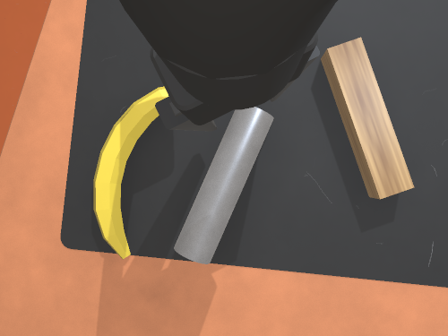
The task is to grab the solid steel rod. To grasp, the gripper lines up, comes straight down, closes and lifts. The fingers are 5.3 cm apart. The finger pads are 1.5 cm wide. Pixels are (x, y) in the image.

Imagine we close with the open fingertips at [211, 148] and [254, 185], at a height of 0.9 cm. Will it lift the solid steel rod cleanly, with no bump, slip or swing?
No.
